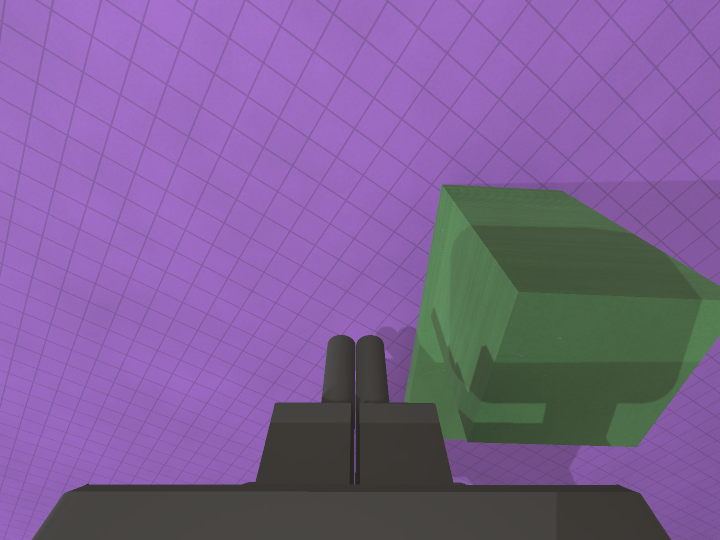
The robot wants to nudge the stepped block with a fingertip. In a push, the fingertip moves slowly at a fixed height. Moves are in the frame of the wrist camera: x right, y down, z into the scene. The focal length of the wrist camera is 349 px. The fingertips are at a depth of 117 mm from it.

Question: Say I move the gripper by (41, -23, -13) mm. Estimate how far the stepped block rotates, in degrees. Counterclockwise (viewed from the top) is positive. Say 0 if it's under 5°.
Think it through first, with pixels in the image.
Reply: The push goes from (355, 346) to (492, 279).
In the image, it goes mostly right.
The center of mass is at (504, 316). Projected to the push's height, it's at (512, 330).
The push's line passes above the center of mass.
Pushing right, above the center of mass, turns it clockwise.
Answer: -15
